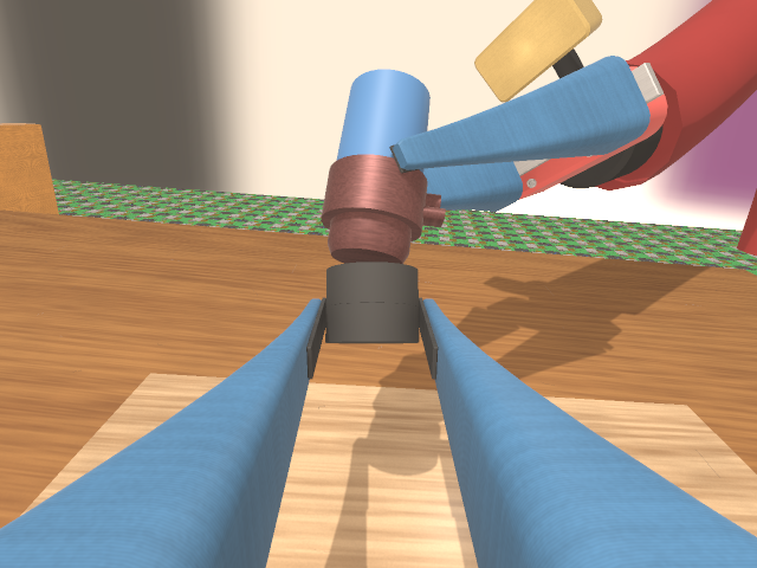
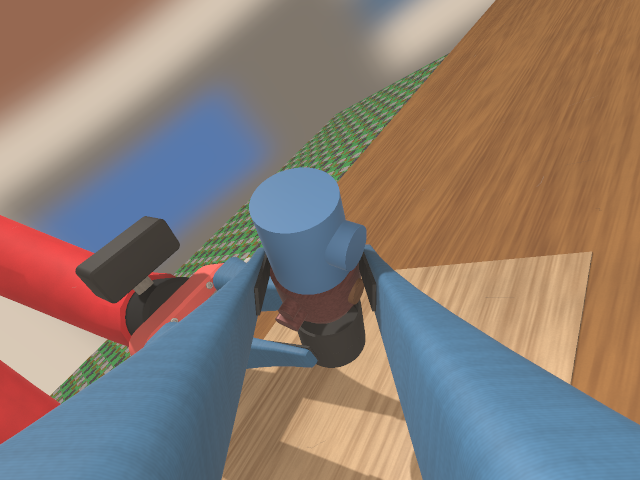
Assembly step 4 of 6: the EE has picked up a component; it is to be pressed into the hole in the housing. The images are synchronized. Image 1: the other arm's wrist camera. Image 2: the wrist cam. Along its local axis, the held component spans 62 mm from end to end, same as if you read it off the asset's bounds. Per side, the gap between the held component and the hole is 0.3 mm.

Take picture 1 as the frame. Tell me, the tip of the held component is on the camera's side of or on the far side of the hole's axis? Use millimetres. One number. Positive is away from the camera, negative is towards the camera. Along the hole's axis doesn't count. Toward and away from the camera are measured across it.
-1

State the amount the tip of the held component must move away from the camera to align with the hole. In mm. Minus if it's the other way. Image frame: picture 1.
1
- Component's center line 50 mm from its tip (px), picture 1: [385, 126]
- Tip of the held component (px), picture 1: [366, 259]
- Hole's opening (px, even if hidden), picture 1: [372, 270]
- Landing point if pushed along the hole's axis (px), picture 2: [325, 303]
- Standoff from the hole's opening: 4 mm

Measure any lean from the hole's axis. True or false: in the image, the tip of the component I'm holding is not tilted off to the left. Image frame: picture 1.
False

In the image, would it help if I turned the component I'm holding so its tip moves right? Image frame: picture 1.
Yes
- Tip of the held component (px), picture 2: [324, 298]
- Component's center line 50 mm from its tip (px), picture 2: [301, 223]
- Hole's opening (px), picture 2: [326, 307]
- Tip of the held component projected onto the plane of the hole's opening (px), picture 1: [366, 270]
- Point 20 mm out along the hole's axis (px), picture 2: [319, 277]
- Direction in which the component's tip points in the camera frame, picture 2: [0.17, 0.63, 0.76]

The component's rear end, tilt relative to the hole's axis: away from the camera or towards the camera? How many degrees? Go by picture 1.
Away, 4 degrees

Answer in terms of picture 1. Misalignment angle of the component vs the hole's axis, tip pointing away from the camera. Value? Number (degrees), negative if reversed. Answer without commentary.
-4
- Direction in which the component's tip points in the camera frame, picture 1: [-0.13, 0.97, -0.22]
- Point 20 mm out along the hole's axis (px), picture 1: [372, 213]
